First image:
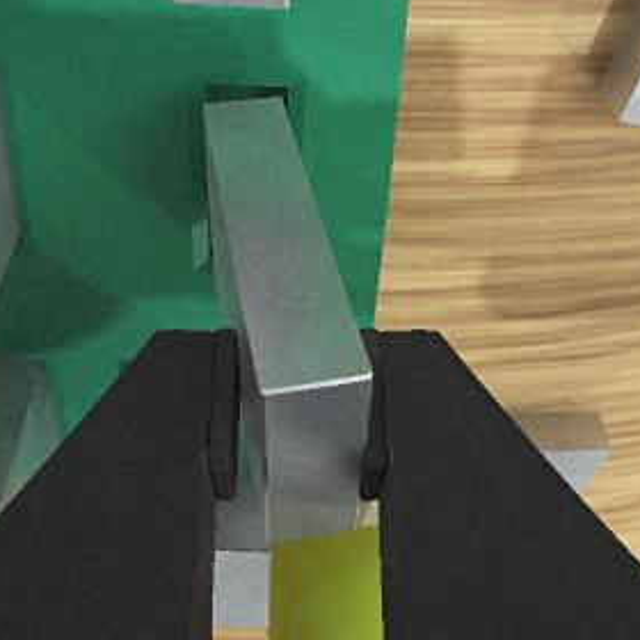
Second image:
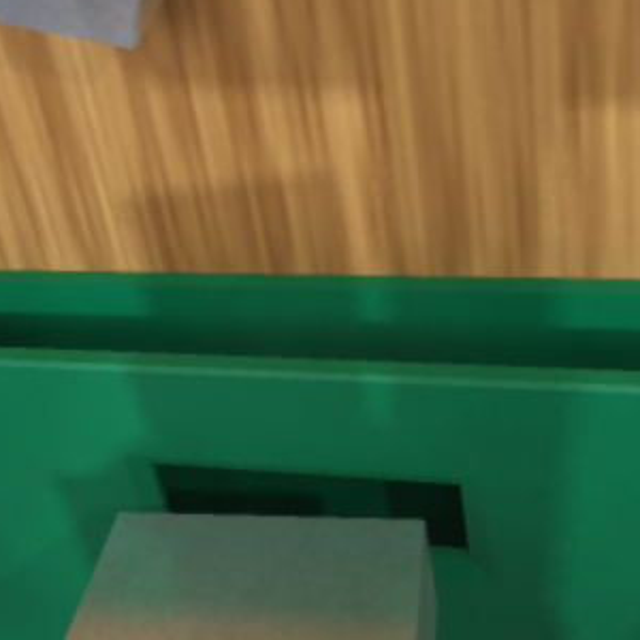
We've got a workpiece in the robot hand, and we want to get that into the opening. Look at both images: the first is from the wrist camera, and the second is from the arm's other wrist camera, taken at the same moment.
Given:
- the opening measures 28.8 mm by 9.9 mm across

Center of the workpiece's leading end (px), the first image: (245, 189)
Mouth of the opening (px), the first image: (245, 183)
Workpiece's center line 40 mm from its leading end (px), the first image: (312, 462)
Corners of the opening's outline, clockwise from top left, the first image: (204, 87), (288, 91), (282, 265), (208, 262)
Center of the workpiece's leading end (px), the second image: (274, 554)
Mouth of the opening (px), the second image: (305, 518)
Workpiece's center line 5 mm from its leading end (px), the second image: (264, 598)
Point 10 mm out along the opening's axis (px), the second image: (286, 620)
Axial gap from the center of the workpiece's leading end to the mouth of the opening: 4.0 mm
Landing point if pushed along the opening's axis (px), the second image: (282, 515)
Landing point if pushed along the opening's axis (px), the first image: (246, 170)
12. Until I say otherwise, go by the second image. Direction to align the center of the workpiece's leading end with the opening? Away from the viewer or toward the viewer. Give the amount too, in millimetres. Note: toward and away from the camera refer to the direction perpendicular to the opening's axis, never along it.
Toward, 0.5 mm
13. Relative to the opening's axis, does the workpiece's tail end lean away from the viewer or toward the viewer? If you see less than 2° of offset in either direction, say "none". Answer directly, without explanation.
Toward
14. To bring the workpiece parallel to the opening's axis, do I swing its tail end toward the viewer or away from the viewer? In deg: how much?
Away, 11°
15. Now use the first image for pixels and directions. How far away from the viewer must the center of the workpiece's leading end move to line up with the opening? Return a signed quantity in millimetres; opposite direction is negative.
2.2
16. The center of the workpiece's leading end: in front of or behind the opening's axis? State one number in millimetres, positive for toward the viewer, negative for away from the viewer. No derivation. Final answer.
2.2
